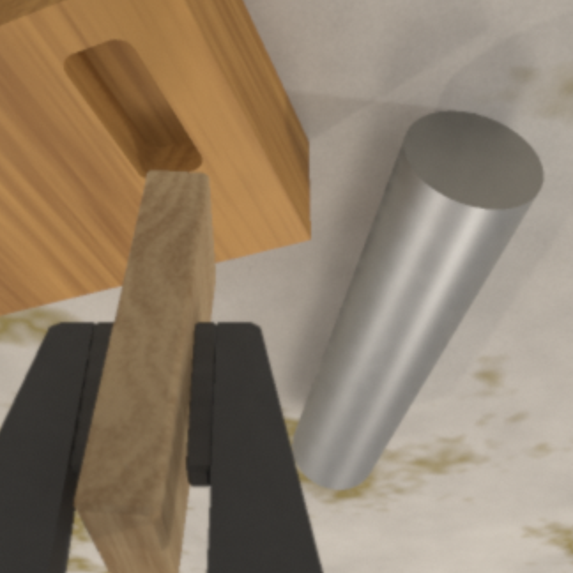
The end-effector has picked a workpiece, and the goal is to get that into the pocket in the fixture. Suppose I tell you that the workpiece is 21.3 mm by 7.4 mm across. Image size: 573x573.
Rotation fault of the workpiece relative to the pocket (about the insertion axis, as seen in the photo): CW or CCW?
CW
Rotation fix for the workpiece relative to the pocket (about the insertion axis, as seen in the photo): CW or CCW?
CCW
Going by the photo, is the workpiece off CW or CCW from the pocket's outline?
It's off 23° CW.
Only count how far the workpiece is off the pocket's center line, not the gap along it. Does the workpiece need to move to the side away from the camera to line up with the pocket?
No
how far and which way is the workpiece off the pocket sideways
9 mm right
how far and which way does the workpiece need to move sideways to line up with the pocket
9 mm left
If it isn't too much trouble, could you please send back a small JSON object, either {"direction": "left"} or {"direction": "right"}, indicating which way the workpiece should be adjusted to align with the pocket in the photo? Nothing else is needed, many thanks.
{"direction": "left"}
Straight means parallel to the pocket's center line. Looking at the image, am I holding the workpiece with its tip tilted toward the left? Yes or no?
No
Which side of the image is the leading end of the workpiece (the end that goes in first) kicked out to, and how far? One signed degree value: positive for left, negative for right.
-2°
